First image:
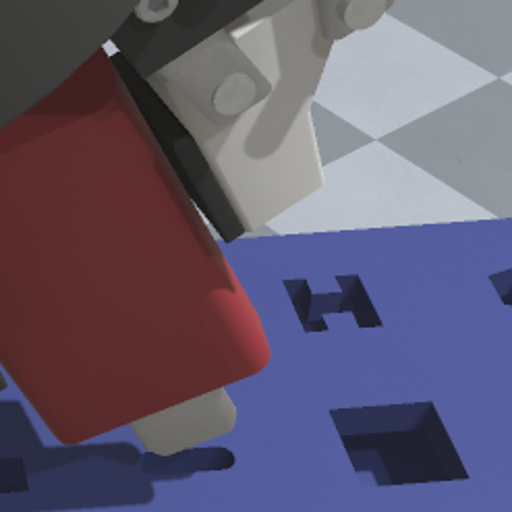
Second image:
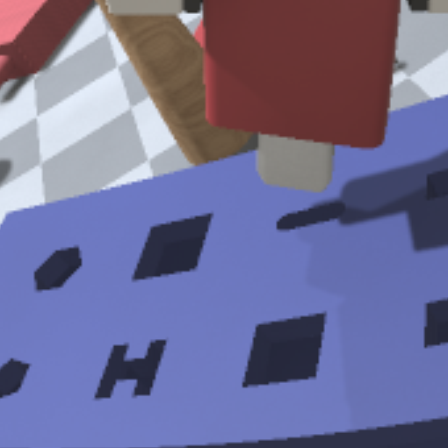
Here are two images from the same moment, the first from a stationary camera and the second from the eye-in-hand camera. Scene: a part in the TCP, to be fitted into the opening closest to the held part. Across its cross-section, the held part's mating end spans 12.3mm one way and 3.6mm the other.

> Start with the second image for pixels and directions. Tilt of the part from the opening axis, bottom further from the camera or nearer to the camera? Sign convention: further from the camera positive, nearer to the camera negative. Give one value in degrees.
+11

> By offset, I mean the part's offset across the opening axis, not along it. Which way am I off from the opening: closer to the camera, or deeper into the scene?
Deeper into the scene.

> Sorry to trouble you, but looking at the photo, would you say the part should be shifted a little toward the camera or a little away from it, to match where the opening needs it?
toward

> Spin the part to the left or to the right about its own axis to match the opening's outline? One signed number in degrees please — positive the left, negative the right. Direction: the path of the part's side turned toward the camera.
-2

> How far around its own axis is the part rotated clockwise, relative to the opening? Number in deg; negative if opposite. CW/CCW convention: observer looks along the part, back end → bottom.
+2

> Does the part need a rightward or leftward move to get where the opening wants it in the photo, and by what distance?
Leftward, 0.8 mm

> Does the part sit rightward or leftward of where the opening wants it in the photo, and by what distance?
Rightward, 0.8 mm

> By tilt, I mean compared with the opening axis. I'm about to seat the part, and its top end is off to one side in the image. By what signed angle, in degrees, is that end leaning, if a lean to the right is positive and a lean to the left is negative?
26°

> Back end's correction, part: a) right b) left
b

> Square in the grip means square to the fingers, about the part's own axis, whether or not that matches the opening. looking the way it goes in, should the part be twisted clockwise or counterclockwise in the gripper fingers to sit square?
counterclockwise

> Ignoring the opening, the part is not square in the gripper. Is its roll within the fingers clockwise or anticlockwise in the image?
Clockwise
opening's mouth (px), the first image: (185, 460)
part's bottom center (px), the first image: (194, 434)
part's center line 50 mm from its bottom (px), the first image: (29, 183)
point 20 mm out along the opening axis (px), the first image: (201, 344)
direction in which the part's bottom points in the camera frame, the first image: [0.48, 0.63, 0.61]
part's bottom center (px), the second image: (294, 182)
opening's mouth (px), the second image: (310, 216)
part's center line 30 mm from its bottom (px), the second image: (301, 23)
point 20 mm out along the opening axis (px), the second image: (254, 130)
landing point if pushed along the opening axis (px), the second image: (311, 208)
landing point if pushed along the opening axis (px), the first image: (189, 471)

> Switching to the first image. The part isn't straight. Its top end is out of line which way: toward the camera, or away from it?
toward
